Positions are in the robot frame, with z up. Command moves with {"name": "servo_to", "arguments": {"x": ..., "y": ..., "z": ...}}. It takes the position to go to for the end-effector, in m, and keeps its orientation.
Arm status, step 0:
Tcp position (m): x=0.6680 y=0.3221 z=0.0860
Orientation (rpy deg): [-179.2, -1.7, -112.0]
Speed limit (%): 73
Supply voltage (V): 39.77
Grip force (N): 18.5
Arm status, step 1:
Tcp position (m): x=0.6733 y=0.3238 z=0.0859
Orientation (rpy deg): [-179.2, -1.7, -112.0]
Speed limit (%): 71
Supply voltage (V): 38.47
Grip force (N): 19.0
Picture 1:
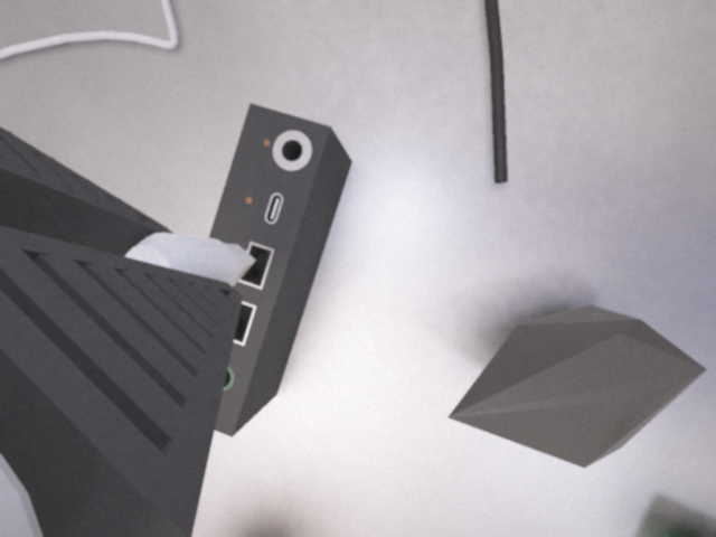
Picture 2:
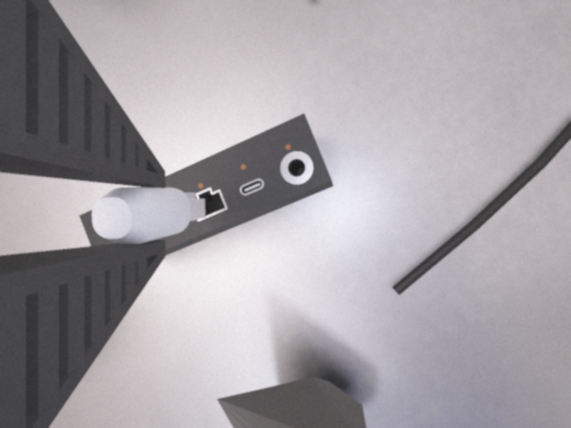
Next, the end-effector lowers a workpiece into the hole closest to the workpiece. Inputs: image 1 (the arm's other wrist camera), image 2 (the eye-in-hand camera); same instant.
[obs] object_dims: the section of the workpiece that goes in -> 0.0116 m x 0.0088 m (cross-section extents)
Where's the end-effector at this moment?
x=0.6733 y=0.3238 z=0.0859
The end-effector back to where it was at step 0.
{"name": "servo_to", "arguments": {"x": 0.6680, "y": 0.3221, "z": 0.0860}}
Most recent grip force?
19.0 N
